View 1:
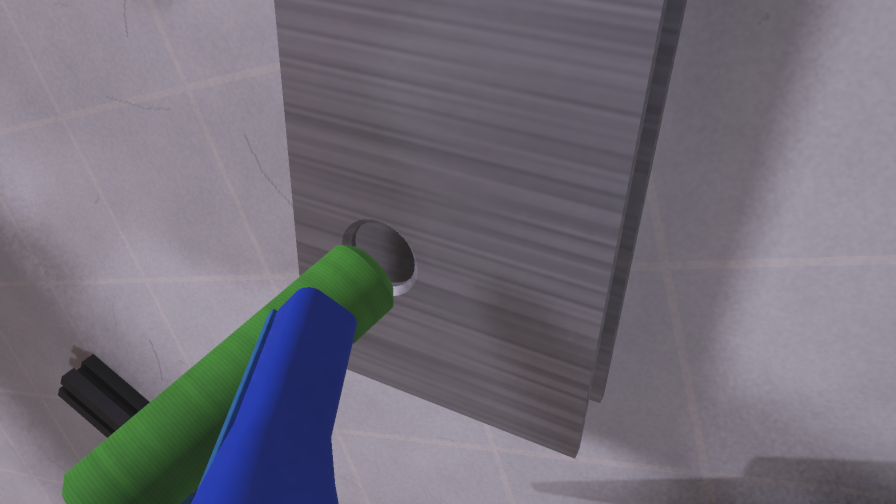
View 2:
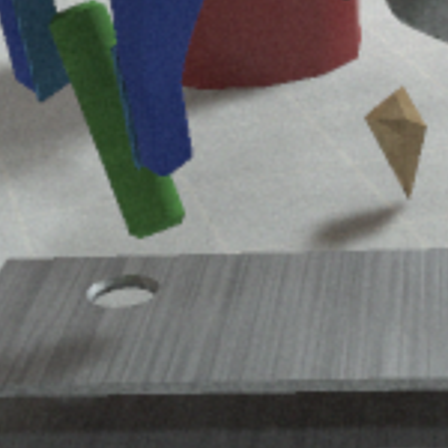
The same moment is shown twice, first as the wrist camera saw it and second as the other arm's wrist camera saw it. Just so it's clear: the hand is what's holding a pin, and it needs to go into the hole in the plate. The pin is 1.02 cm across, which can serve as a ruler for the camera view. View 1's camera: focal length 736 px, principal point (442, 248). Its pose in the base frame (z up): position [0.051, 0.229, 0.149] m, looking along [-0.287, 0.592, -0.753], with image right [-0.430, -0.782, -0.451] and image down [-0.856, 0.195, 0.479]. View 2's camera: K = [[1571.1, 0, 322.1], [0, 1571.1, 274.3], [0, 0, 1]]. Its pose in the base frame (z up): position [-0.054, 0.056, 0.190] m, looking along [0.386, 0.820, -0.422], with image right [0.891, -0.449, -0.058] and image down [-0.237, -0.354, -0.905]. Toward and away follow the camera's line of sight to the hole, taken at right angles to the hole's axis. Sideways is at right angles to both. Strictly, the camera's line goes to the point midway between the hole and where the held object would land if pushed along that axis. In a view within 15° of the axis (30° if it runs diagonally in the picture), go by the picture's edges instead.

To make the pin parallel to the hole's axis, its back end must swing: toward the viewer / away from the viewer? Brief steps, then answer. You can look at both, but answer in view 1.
If it were straight, the pin would be seen about 46° from end-on
It's seen about 72° from end-on
Its back end leans 72 - 46 = 26° away from the viewer, so its tip points toward the viewer
Final answer: toward

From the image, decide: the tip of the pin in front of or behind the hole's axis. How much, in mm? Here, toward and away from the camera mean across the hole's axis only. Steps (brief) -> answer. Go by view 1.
View 1: tip at (371, 270), hole at (378, 258)
View 2: tip at (160, 231), hole at (123, 290)
Let g be the gap along the axis, d the offset away from view 1's camera, and s the offset downward in view 1
s ≈ 0.5 mm
In view 1 it looks 1.7 mm out along the axis: 0.71 g + 0.7 d = 1.7
In view 2 it looks 7.4 mm across the axis (right is positive): -0.63 d - 0.78 s = 7.4
Solving: g = 14.6 mm, d = -12.4 mm
Final answer: 12.4 mm in front

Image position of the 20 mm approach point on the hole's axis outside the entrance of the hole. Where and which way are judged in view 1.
(298, 335)

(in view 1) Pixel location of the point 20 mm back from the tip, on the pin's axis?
(242, 384)

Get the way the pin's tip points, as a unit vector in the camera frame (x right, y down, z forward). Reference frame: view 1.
[0.68, -0.62, 0.39]

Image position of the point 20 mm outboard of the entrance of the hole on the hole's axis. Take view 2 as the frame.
(110, 186)

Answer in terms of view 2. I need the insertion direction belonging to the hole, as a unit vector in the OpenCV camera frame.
[0.06, 0.90, 0.42]

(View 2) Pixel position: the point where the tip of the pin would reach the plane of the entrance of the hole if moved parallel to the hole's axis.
(169, 309)

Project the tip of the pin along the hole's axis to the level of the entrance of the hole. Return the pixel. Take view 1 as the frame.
(427, 216)

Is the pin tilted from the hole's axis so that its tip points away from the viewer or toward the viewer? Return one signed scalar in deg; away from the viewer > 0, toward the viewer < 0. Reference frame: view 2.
-22

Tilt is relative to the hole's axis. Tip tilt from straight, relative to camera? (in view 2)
22° toward the camera.
